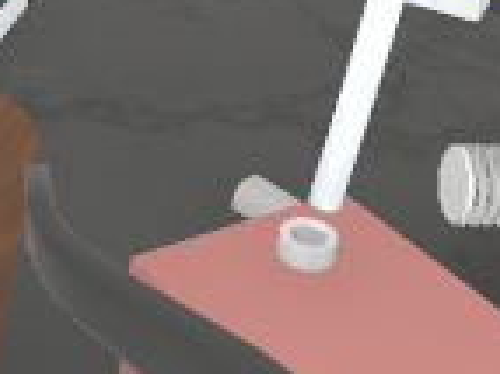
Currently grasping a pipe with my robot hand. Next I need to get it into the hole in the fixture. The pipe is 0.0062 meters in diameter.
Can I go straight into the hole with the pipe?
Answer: Not yet. Swing the pipe's rear end 6 deg to the left, pivoting on its tip. Shift the pipe 2 mm to the left and 1 mm further from the camera. Then push it straight in.
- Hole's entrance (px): (309, 233)
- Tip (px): (324, 202)
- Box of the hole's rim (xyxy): [290, 223, 327, 244]
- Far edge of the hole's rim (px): (311, 223)
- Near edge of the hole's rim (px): (307, 243)
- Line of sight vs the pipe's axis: 60 deg
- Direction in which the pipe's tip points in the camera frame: [-0.13, 0.81, 0.57]
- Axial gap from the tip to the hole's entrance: 8 mm
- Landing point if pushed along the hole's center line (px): (317, 237)
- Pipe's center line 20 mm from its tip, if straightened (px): (341, 108)
